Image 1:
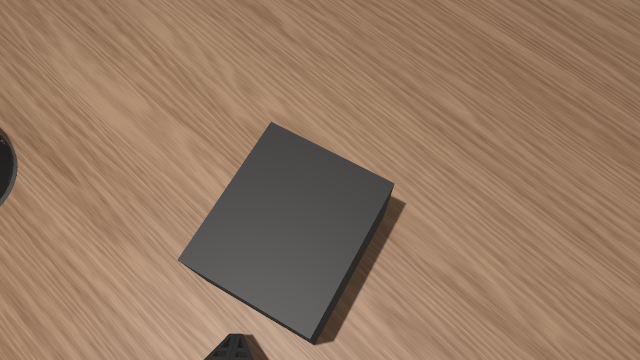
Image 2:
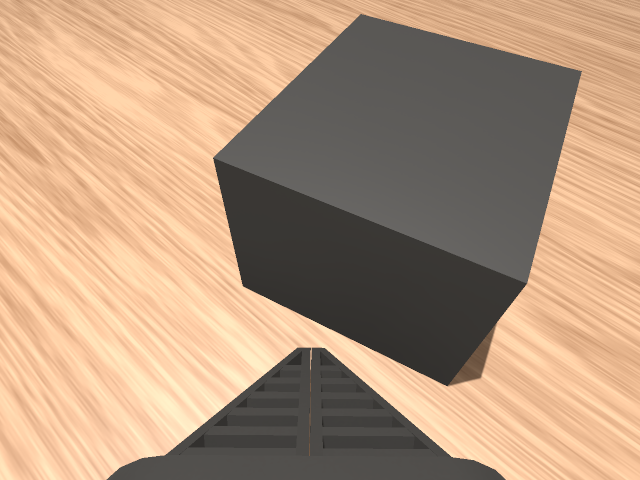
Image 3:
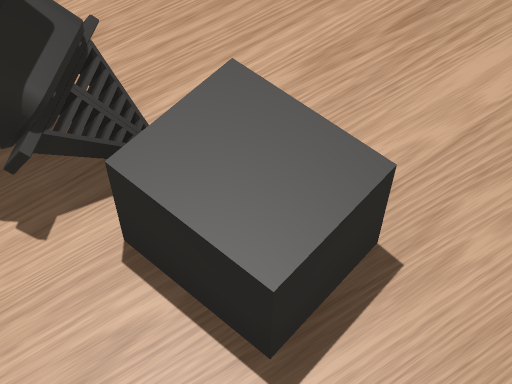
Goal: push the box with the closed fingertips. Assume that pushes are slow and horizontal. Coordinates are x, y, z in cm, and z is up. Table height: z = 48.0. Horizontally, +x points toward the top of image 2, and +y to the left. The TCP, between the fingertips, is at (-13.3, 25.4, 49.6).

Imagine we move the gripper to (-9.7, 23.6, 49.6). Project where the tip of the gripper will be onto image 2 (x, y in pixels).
(363, 272)

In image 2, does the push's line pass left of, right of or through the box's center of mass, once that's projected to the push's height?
Through it

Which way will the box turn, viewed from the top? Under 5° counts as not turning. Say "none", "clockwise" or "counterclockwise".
none

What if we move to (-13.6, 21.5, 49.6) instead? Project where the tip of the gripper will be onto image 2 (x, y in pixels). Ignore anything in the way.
(437, 377)

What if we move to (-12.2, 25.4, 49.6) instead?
(311, 334)
